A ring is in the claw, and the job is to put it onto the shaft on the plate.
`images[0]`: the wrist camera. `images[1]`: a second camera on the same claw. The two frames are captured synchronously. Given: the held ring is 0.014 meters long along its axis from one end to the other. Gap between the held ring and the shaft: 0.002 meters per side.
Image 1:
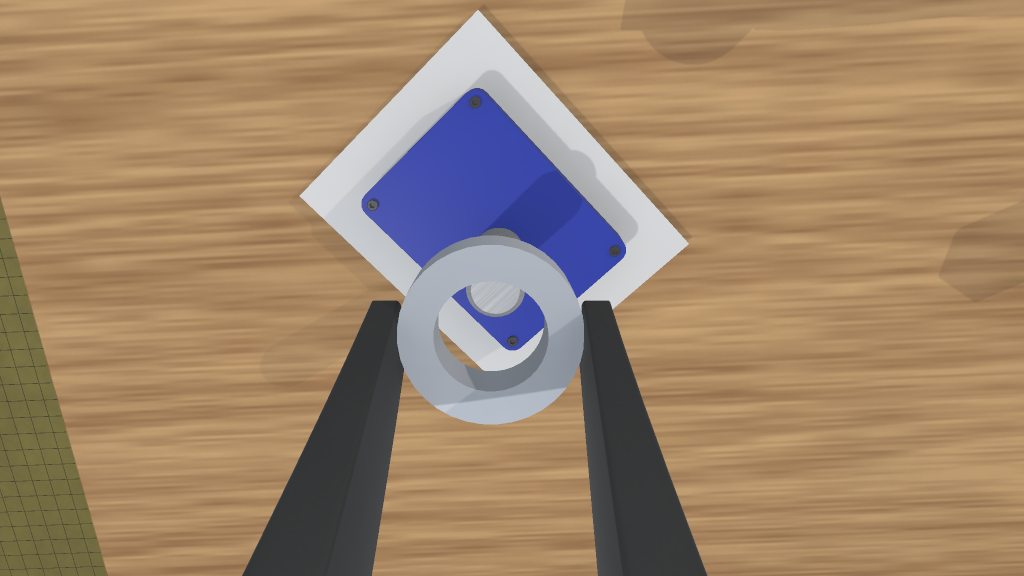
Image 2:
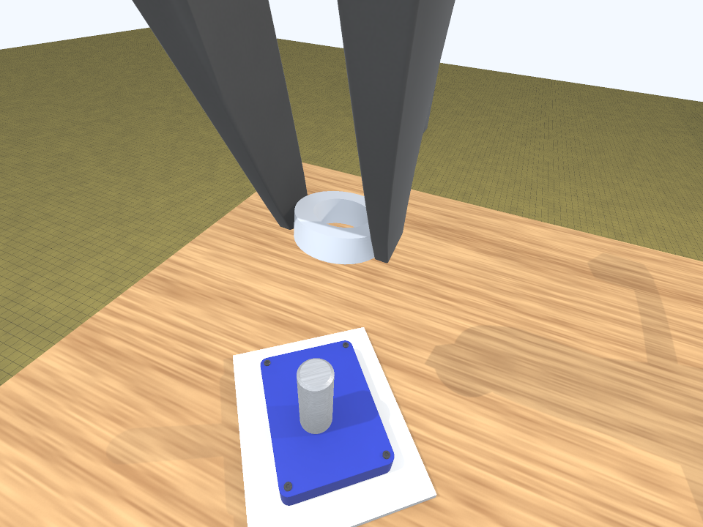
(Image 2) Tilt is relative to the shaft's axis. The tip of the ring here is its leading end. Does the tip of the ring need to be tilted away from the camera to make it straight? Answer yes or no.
yes
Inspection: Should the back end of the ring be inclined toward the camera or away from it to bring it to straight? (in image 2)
The back end should be inclined 3° toward the camera.
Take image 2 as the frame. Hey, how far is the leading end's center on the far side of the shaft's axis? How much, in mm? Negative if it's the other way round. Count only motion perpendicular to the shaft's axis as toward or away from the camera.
+17.6
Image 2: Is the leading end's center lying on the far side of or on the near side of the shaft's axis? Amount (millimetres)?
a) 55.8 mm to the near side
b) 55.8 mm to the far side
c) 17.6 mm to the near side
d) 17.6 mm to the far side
d
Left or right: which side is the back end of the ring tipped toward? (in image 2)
Right
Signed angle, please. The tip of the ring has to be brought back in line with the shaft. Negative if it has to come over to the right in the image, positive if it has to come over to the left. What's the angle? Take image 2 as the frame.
-4°
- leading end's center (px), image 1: [491, 321]
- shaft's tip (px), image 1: [495, 290]
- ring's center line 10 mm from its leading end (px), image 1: [491, 332]
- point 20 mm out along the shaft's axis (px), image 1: [493, 309]
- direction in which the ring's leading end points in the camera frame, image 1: [-0.02, -0.23, 0.97]
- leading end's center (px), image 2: [339, 237]
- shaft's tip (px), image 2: [315, 372]
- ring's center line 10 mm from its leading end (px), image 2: [341, 219]
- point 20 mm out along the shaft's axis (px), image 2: [315, 351]
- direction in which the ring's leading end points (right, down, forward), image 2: [-0.12, 0.79, 0.60]
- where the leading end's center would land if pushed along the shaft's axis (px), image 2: [334, 347]
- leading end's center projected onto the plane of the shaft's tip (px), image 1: [499, 236]
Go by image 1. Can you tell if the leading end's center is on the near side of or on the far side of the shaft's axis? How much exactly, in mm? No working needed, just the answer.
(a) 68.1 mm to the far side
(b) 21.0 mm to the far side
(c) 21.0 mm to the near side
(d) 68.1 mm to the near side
c
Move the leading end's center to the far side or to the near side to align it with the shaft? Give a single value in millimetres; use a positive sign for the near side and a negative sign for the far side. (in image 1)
-21.0
